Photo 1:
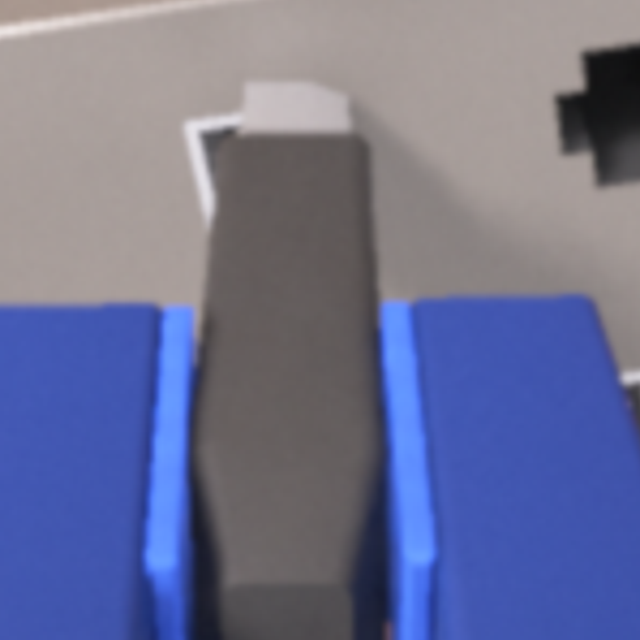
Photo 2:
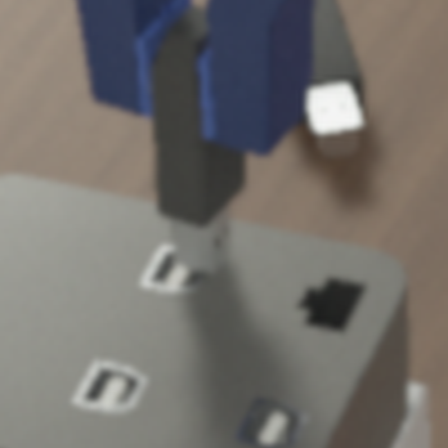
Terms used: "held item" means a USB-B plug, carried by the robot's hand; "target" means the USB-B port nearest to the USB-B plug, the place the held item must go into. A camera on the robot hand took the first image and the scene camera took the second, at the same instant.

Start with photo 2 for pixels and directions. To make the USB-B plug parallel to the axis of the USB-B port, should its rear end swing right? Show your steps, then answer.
Leading end at (203,258)
30 mm back along its center line: (198,109)
If it were straight, that would be at (193,120)
The difference has a component of 5.5 px right
At about 6.23 px/mm, that's 5.5 / 6.23 = 0.9 mm
Its rear end leans asin(0.9 / 30) = 2° that way, so its leading end points left
=> no

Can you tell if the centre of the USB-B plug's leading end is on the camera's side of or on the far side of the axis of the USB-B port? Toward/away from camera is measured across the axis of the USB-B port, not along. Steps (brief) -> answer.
Photo 2: leading end at (203,258), USB-B port at (178,270)
Photo 1: leading end at (297,129), USB-B port at (260,169)
Let g be the gap along the axis, d the offset away from photo 2's camera, and s the offset to the right in photo 2
s ≈ 4.4 mm
In photo 2 it looks 1.6 mm out along the axis: 0.74 g + 0.67 d = 1.6
In photo 1 it looks -2.8 mm out along the axis: 0.61 g - 0.66 d - 0.45 s = -2.8
Solving: g = 0.6 mm, d = 1.8 mm
=> far side

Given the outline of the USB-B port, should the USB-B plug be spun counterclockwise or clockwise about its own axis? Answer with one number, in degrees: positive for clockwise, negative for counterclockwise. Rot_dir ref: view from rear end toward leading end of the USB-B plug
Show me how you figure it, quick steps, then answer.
Across its leading end, its midline runs from (184,252) to (222,264)
Matched to the USB-B port, that would run from (183,254) to (224,262)
So it's rolled about 9° clockwise
=> -9

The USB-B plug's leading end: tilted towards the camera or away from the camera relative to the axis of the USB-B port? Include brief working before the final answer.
If it were straight, the USB-B plug would be seen about 48° from end-on
It's seen about 53° from end-on
Its rear end leans 53 - 48 = 5° away from the camera, so its leading end points towards the camera
=> towards

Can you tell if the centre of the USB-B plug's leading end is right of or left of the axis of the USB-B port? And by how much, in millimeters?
right, 4.4 mm
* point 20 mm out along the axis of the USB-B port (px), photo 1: (259,368)
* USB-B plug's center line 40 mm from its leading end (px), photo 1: (289,547)
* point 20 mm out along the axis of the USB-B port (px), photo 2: (171,179)
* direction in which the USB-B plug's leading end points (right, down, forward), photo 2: [0.08, 0.76, 0.65]
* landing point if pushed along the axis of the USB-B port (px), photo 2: (204,261)
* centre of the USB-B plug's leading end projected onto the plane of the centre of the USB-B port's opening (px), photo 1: (297,124)
